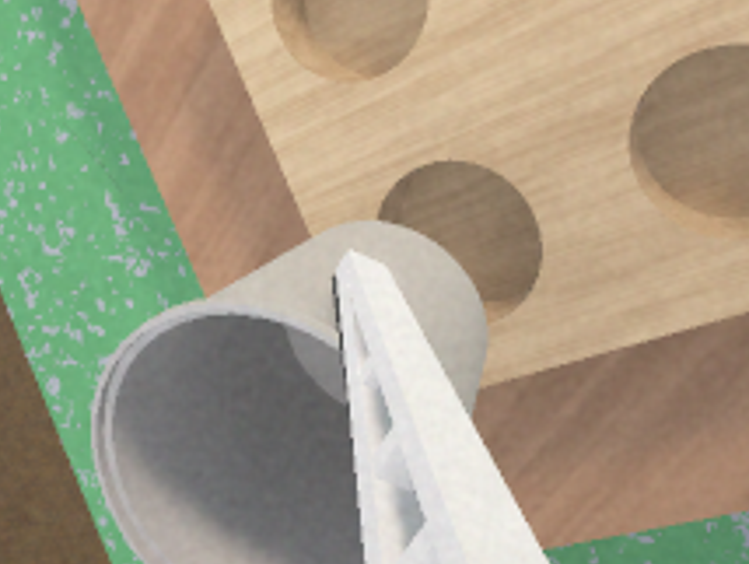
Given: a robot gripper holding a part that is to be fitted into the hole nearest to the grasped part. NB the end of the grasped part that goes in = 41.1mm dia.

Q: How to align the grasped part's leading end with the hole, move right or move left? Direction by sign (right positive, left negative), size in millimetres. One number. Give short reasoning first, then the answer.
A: Leading end at (379, 323), hole at (455, 244)
Gap along the axis ≈ 64.9 mm
Pushed straight in, it lands at (468, 242)
Its miss has a component of 13.6 px right
Scale that way ≈ 3.93 px/mm
Offset = 13.6 / 3.93 = 3.5 mm
Answer: -3.5

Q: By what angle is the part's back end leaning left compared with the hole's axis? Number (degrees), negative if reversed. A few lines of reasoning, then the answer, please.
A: Leading end at (379, 323)
50 mm back along its center line: (269, 468)
If it were straight, that would be at (259, 433)
The difference has a component of 9.1 px right
At about 6.41 px/mm, that's 9.1 / 6.41 = 1.4 mm
Its back end leans asin(1.4 / 50) = 2° that way, so its leading end points left
Answer: -2

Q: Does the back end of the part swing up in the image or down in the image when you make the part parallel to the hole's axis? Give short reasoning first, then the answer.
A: Leading end at (379, 323)
50 mm back along its center line: (269, 468)
If it were straight, that would be at (259, 433)
The difference has a component of 33.3 px down in the image
At about 6.48 px/mm, that's 33.3 / 6.48 = 5.1 mm
Its back end leans asin(5.1 / 50) = 6° that way, so its leading end points up in the image
Answer: up

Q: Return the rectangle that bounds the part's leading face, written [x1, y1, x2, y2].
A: [281, 220, 487, 420]

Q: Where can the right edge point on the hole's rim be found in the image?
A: (542, 254)

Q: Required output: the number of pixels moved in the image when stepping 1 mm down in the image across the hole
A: 3.8

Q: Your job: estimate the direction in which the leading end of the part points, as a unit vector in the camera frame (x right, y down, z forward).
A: [0.40, -0.27, 0.88]

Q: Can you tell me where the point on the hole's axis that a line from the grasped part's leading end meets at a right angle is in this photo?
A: (362, 326)
